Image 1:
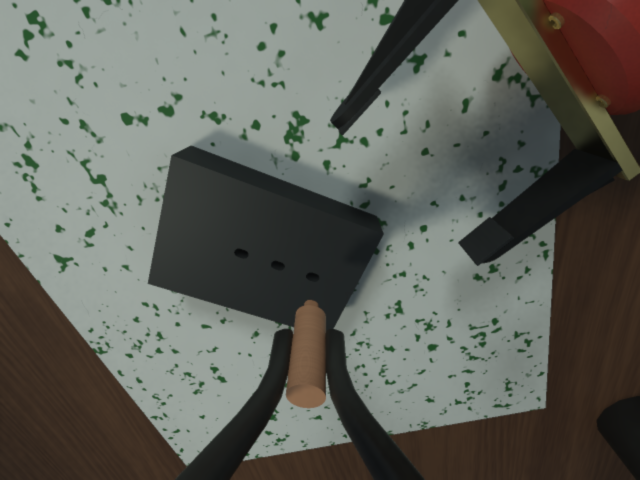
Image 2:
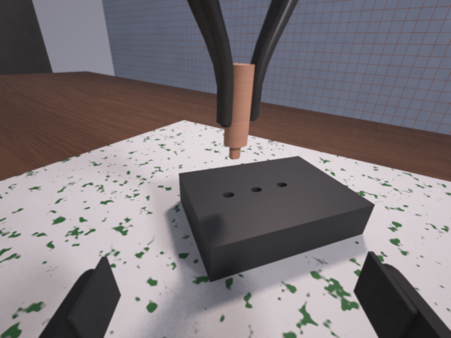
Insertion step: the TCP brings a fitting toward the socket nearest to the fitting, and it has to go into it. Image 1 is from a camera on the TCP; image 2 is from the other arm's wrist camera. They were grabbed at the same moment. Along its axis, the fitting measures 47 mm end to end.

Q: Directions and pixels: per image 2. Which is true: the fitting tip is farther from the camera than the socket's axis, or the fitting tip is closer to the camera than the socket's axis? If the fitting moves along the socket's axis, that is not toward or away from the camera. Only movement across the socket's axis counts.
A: closer
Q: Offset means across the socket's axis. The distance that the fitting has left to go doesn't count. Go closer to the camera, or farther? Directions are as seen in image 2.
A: Farther.
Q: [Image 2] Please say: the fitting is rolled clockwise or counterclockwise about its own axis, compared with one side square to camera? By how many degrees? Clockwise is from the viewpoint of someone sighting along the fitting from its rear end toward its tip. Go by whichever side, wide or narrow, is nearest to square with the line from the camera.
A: Hard to tell from this view: somewhere between 5.0 deg clockwise and 35.0 deg counterclockwise. A closer look or another angle would help.
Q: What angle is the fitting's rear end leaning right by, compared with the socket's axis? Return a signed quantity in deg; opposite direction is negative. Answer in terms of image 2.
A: 0.2
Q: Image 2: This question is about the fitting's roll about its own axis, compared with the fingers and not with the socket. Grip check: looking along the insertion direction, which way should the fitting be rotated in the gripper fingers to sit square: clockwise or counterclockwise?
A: Counterclockwise
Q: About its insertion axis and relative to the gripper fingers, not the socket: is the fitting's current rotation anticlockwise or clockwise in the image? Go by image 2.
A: clockwise
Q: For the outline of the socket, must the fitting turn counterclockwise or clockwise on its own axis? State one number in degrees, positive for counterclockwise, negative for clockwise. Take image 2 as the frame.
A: 0.0
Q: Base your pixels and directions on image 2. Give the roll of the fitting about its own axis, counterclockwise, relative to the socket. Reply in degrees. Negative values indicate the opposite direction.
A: 0.0
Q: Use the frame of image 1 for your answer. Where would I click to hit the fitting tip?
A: (311, 303)
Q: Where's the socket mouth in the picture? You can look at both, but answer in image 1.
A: (312, 277)
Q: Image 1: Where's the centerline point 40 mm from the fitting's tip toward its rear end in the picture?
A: (307, 377)
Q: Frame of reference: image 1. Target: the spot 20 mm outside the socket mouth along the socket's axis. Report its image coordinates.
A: (311, 300)
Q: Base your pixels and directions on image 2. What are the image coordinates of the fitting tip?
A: (234, 158)
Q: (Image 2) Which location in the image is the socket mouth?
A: (228, 194)
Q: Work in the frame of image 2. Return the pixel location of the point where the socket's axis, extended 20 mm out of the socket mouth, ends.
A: (230, 166)
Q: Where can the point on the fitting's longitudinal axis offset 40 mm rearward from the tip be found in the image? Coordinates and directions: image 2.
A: (239, 81)
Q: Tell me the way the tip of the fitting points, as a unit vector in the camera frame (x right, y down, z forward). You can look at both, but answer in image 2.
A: [-0.04, 0.89, 0.46]
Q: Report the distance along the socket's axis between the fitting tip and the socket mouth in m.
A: 0.0264 m
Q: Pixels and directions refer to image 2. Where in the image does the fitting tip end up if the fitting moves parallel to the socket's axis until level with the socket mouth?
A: (231, 197)
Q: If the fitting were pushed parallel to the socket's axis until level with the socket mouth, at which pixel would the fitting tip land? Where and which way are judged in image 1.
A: (313, 272)
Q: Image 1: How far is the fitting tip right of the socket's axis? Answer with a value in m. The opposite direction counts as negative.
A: 0.0001
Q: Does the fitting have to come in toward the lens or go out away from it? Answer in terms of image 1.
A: out
